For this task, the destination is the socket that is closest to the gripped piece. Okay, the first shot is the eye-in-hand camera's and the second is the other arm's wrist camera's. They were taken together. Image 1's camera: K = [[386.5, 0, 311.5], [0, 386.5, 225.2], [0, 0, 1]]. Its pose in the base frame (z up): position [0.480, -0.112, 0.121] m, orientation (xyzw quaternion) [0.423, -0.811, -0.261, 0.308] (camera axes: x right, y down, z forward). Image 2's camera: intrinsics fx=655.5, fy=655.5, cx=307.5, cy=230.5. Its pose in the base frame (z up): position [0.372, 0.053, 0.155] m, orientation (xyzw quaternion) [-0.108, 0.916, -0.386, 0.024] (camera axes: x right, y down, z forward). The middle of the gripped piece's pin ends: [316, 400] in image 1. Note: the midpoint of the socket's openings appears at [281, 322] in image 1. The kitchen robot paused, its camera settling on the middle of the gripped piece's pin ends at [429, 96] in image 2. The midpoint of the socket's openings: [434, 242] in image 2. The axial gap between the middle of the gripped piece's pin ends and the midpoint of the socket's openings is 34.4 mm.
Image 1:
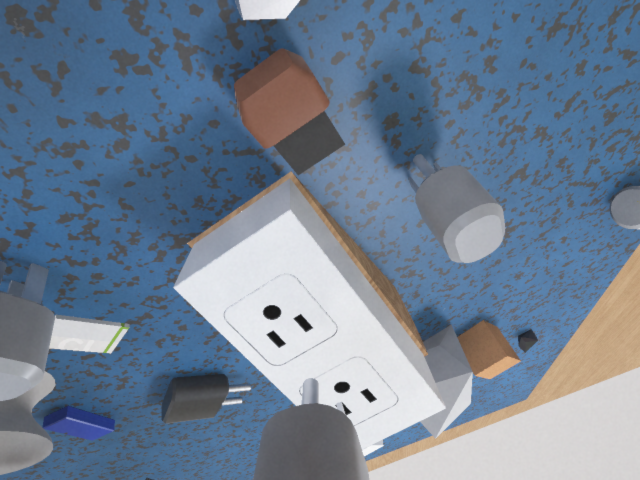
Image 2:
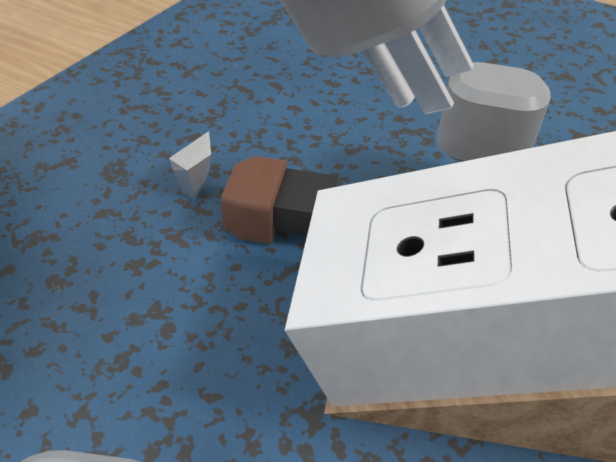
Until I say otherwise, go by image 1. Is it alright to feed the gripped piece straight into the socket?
Not yet. Tilt the gripped piece's rear end 4° right and 11° away from the camera, pivoting on its tip. Twist it 19° counterclockwise, as seen from its rear end. Move the gripped piece 11.0 mm left and 1.5 mm toward the camera. Then slide it straight in.
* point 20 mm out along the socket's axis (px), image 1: [280, 362]
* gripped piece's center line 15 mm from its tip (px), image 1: [315, 440]
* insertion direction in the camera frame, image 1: [-0.05, -0.42, 0.91]
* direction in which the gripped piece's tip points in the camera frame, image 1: [0.02, -0.24, 0.97]
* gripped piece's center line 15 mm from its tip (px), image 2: [395, 36]
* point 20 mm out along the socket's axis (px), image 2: [411, 178]
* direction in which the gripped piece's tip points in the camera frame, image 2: [0.53, 0.69, 0.48]
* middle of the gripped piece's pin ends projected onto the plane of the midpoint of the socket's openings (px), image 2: [465, 214]
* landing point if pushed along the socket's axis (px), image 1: [310, 324]

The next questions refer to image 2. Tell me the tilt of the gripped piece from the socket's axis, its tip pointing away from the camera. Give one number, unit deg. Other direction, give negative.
-5

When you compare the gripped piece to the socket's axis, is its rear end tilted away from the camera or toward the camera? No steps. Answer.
away
